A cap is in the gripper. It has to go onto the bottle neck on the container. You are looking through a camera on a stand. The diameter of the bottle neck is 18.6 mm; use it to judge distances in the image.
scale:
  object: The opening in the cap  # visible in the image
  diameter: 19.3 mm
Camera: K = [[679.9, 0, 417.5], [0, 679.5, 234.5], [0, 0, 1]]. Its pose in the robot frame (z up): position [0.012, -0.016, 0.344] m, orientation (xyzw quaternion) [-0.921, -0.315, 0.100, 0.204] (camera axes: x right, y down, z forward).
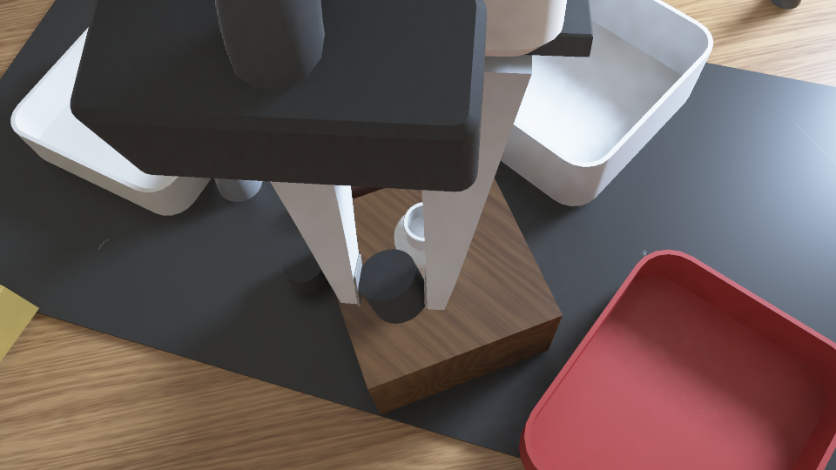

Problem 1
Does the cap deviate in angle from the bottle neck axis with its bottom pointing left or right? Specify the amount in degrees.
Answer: Right, 12.7 degrees
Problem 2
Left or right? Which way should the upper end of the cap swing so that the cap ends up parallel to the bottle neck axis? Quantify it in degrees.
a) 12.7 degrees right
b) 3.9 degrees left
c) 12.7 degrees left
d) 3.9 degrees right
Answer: a
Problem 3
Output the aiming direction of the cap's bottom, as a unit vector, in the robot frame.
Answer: [0.30, 0.02, -0.95]
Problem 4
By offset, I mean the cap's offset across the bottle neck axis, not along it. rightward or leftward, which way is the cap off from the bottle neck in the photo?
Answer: leftward
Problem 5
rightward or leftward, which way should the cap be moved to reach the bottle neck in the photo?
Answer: rightward
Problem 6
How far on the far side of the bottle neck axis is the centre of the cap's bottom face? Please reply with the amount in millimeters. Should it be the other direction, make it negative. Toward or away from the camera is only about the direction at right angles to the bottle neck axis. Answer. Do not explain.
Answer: -35.2
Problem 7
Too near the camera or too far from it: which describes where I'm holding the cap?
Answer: Too near the camera.
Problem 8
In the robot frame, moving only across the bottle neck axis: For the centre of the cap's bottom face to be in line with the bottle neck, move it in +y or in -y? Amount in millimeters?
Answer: +y, 34.4 mm
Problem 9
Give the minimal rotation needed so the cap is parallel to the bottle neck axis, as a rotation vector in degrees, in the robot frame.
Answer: [-1, 18, 0]
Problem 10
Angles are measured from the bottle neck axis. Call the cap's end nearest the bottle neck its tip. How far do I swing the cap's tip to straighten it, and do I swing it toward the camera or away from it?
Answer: 12.3°, away from the camera
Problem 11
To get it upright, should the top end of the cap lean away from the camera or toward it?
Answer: toward
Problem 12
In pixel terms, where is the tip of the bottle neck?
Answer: (425, 221)
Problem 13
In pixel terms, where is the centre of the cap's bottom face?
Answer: (400, 297)
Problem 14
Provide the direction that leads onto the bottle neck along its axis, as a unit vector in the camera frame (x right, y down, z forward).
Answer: [0.05, 0.44, 0.90]
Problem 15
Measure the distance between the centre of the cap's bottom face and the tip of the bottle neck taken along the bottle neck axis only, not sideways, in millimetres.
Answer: 9.2 mm
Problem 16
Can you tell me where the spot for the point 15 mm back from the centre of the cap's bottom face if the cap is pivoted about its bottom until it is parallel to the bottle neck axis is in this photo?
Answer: (397, 282)
